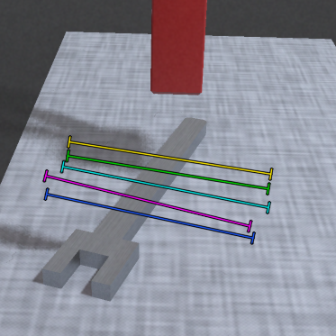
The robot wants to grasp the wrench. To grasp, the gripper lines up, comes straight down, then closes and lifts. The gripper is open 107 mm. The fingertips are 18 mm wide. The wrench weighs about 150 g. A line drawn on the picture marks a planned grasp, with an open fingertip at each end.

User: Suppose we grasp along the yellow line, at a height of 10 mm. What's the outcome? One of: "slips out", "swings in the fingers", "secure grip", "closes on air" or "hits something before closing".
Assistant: closes on air
